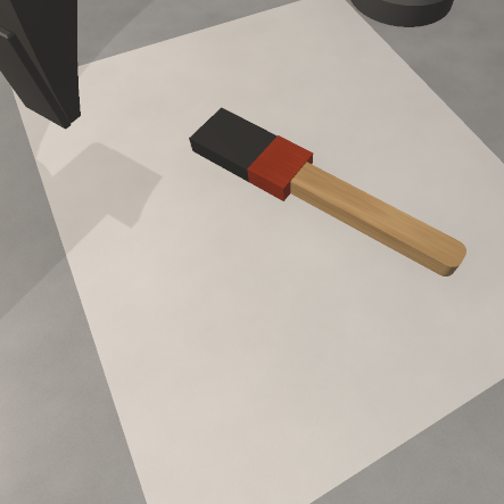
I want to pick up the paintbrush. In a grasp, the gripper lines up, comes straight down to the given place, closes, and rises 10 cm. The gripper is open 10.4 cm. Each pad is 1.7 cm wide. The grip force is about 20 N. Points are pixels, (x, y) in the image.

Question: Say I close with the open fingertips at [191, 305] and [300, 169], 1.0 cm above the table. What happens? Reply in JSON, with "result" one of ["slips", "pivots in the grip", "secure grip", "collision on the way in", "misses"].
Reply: {"result": "collision on the way in"}
